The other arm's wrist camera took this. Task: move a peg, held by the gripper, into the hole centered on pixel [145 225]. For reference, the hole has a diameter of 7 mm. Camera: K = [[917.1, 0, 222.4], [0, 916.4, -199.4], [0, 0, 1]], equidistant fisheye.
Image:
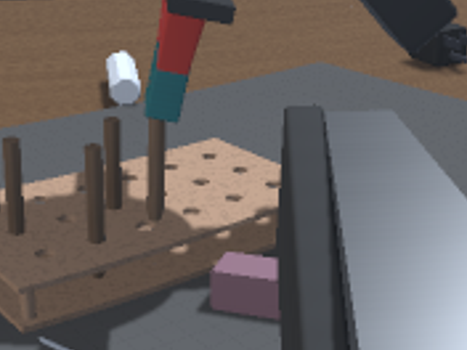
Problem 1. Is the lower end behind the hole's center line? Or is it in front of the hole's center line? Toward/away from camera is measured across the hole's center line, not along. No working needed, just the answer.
in front
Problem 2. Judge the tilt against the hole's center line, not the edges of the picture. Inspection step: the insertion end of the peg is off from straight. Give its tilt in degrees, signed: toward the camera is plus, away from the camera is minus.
17°
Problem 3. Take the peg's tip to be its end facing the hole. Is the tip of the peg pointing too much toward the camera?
Yes
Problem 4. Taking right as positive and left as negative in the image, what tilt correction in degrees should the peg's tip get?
2°
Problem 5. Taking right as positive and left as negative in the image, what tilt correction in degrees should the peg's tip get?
2°
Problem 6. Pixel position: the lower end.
(154, 220)
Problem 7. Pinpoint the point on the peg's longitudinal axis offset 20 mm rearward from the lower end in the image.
(156, 165)
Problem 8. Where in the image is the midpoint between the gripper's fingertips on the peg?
(160, 110)
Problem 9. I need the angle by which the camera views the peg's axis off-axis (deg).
81
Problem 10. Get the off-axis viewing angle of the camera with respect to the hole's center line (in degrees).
64
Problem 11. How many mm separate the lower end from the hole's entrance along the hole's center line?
5.8 mm
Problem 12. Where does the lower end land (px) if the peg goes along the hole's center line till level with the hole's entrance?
(155, 234)
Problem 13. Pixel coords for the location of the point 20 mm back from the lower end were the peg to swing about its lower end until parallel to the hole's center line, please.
(153, 169)
